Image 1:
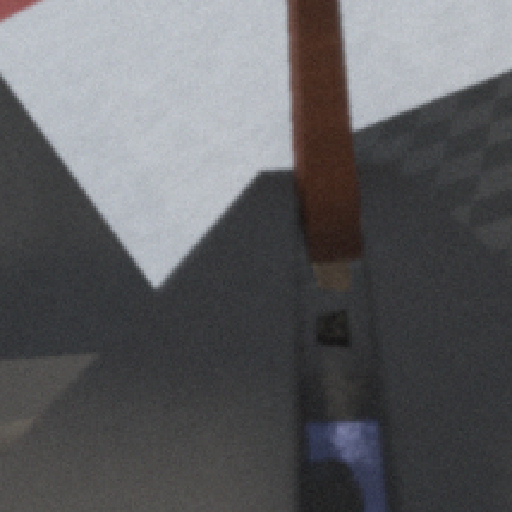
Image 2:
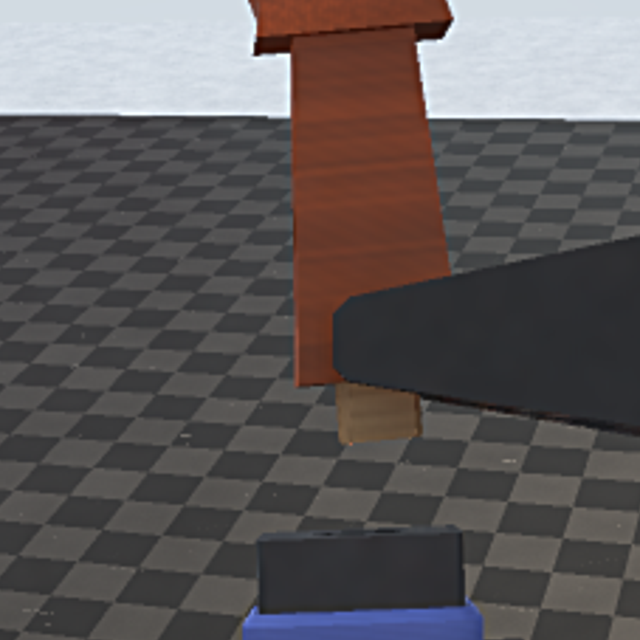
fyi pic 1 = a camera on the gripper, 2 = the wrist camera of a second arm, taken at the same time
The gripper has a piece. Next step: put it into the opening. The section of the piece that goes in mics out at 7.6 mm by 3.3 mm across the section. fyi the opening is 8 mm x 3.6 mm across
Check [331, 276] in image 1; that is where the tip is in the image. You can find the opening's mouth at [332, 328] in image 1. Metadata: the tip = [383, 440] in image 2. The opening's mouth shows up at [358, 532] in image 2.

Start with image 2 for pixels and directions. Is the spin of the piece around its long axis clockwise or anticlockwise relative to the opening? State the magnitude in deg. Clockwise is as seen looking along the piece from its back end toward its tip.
6 degrees anticlockwise

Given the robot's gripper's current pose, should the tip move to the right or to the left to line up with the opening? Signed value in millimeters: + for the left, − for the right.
2

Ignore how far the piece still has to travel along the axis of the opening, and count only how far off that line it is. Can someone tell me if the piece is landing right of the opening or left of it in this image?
It's landing right of it.

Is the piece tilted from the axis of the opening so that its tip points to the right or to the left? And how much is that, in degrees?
3 degrees right

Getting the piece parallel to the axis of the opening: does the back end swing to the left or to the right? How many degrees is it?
3 degrees right
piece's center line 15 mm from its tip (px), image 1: [322, 149]
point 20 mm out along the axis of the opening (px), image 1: [321, 169]
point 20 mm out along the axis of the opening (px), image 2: [350, 307]
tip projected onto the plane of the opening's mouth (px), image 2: [386, 531]
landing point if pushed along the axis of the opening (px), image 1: [335, 339]
